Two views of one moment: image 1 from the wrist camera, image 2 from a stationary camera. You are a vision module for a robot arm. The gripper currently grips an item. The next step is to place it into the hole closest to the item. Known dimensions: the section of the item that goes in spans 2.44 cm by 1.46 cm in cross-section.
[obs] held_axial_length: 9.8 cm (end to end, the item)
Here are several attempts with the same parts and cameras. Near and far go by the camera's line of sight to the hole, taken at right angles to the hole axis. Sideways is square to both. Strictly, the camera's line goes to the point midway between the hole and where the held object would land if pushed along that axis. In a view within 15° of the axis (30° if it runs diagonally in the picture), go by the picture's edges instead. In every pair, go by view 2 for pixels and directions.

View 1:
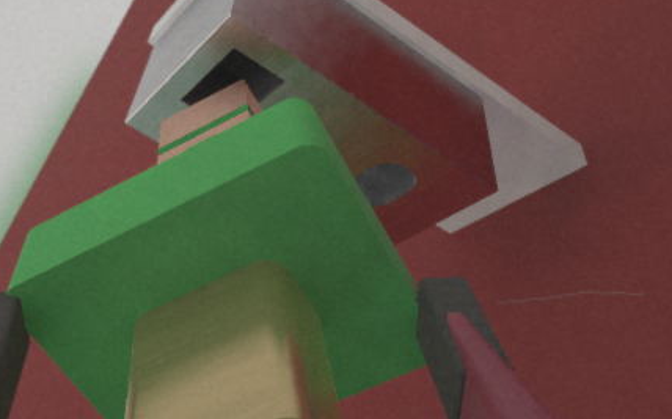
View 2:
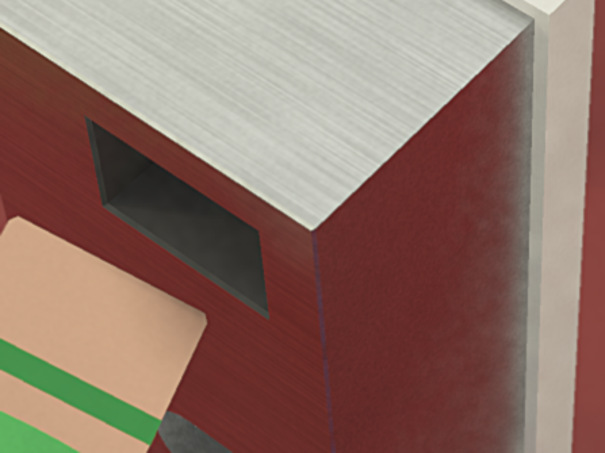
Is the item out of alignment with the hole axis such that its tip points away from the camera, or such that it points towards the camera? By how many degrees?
away, 12 deg
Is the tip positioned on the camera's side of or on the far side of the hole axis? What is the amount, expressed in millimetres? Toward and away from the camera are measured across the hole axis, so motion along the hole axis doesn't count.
camera's side, 4 mm

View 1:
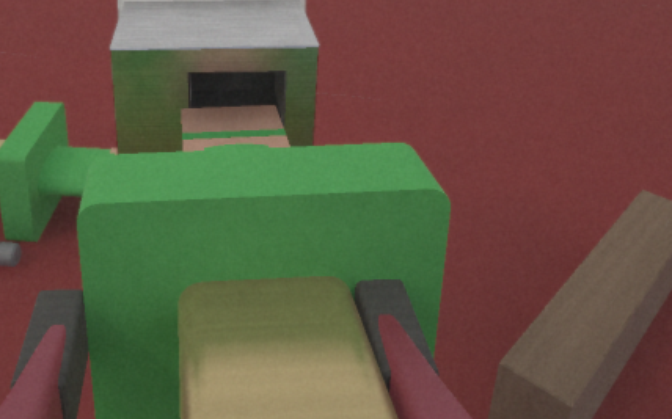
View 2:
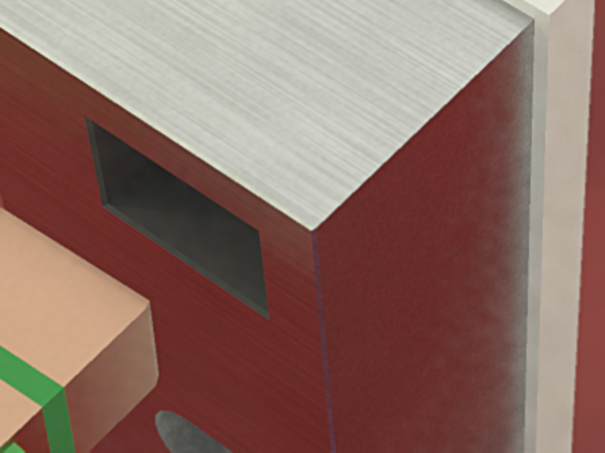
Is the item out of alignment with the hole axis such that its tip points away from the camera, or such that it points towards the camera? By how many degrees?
away, 4 deg
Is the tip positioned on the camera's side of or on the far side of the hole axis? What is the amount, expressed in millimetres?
far side, 3 mm

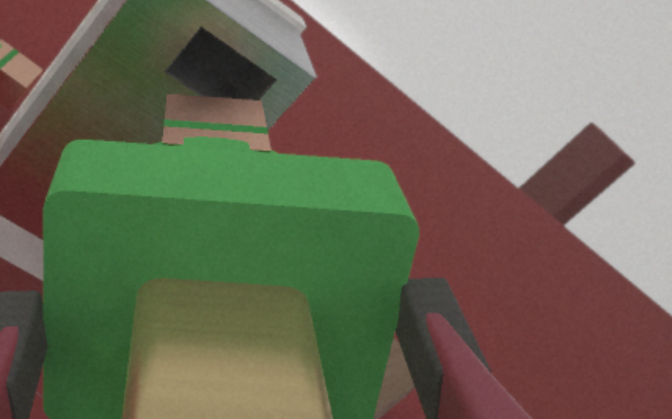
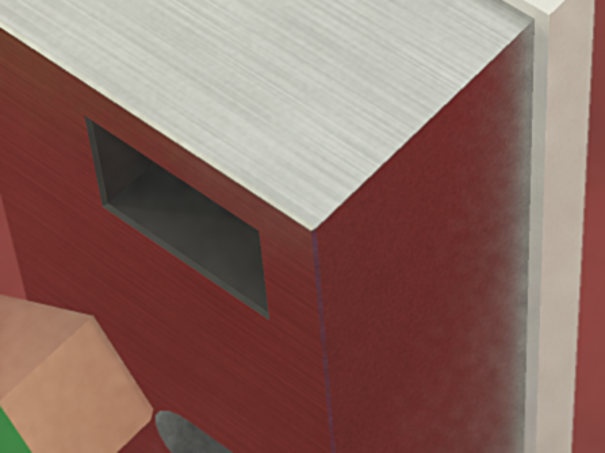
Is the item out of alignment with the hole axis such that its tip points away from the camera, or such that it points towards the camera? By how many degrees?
0 deg
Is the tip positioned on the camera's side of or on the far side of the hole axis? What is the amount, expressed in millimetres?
far side, 4 mm

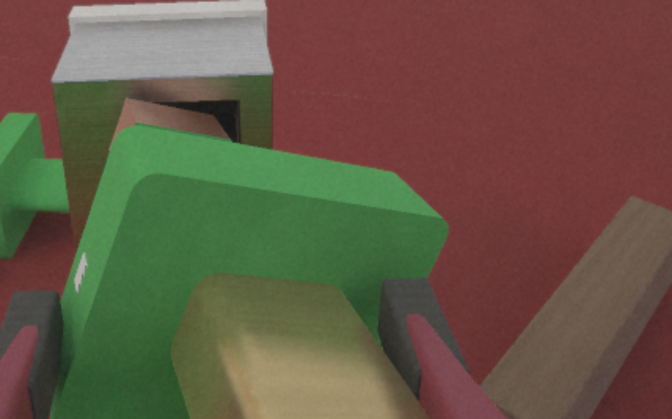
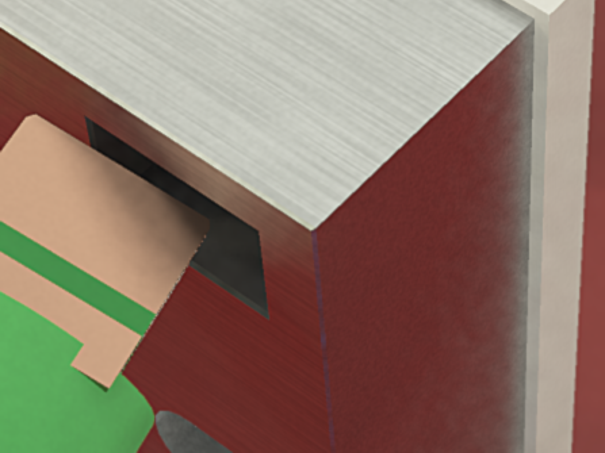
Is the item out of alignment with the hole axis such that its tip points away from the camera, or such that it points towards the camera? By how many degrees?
away, 11 deg
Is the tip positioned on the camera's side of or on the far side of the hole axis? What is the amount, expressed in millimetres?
far side, 1 mm
